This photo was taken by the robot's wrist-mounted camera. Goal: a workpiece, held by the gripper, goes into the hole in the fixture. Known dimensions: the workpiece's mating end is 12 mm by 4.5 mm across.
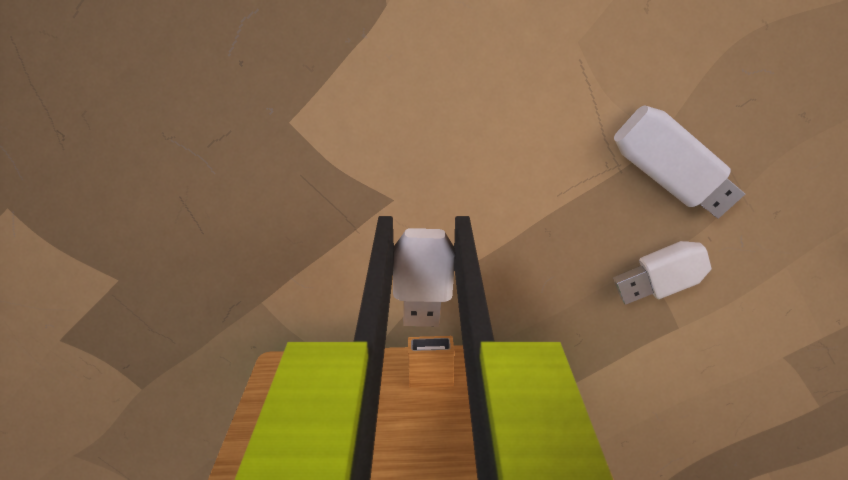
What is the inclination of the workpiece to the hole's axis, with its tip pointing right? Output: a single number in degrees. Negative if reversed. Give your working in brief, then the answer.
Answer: Tip at (421, 322)
30 mm back along its center line: (424, 245)
If it were straight, that would be at (419, 244)
The difference has a component of 5.1 px right
At about 3.31 px/mm, that's 5.1 / 3.31 = 1.5 mm
Its tail end leans asin(1.5 / 30) = 3° that way, so its tip points left
Answer: -3
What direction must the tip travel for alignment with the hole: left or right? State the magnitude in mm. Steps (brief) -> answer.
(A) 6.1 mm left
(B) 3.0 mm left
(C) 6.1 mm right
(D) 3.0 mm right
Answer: Tip at (421, 322), hole at (430, 344)
Gap along the axis ≈ 10.0 mm
Pushed straight in, it lands at (422, 345)
Its miss has a component of 8.6 px left
Scale that way ≈ 2.9 px/mm
Offset = 8.6 / 2.9 = 3.0 mm
Answer: D
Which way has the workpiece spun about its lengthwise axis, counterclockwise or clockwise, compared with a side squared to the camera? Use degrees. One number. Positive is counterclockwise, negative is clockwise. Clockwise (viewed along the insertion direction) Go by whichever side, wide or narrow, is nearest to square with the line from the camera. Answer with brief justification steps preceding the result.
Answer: Across its tip, its midline runs from (403, 321) to (439, 322)
Square to the camera, that would run from (403, 321) to (439, 323)
So it's rolled about 1° counterclockwise
Answer: 1
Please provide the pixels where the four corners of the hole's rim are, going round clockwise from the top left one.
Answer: (412, 339), (448, 338), (449, 349), (412, 350)
